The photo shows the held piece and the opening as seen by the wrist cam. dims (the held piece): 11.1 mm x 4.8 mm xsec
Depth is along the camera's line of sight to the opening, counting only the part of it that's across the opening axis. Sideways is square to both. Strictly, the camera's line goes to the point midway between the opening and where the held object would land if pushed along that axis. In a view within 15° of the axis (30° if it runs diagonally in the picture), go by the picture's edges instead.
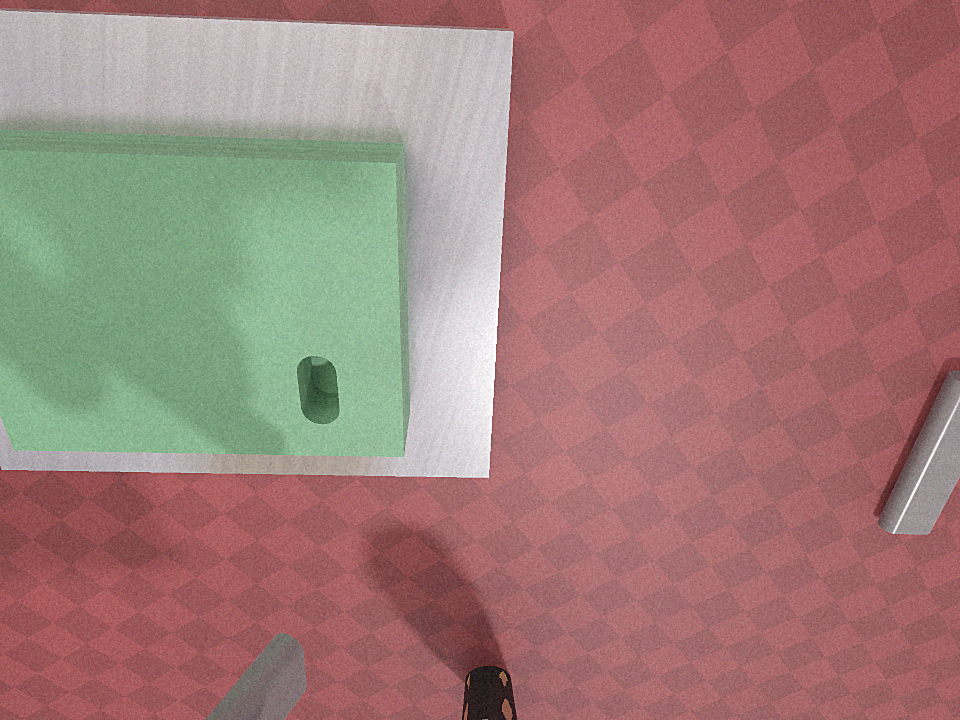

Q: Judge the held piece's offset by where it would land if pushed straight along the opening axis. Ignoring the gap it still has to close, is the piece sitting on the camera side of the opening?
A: No
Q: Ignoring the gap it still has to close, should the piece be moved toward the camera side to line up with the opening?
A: Yes
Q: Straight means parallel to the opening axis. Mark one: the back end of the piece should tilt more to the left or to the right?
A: right
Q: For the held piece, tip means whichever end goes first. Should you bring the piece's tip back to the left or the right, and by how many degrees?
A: The left, 22°
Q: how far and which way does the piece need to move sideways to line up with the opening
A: 8 mm left
